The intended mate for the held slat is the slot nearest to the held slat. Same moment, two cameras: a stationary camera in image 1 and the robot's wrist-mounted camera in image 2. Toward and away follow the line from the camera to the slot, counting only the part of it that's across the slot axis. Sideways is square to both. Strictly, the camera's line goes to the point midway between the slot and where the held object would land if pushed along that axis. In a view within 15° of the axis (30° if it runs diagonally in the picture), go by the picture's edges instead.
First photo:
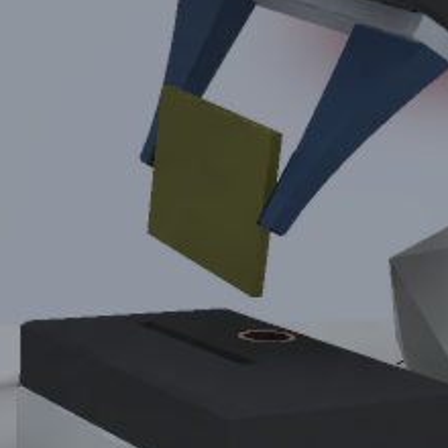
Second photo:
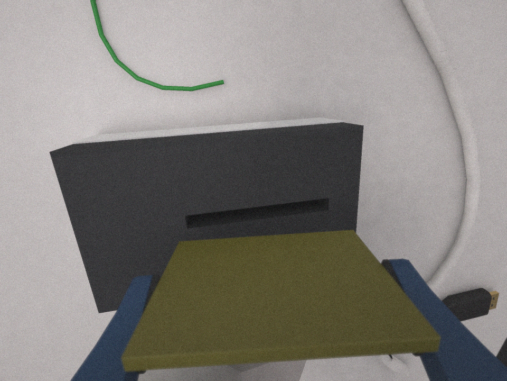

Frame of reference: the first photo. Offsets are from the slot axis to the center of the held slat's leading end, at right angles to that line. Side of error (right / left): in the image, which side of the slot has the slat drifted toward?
Right
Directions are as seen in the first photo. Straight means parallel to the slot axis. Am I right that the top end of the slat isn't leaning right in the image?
No
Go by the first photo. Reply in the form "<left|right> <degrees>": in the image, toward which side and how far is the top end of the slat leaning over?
right 4
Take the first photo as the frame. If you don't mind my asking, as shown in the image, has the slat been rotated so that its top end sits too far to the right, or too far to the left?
Its top end sits 4° too far to the right.
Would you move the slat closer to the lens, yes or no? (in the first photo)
No
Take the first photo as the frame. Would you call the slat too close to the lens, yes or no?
Yes
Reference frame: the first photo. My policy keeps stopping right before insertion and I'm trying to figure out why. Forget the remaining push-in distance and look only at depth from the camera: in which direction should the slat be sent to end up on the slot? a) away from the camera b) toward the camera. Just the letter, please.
a
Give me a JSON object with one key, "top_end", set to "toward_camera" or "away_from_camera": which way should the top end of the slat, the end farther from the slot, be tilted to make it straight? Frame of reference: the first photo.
{"top_end": "away_from_camera"}
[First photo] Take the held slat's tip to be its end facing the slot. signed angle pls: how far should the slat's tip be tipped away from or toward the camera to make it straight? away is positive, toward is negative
-8°
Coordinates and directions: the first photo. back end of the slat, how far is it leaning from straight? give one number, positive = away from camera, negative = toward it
-8°
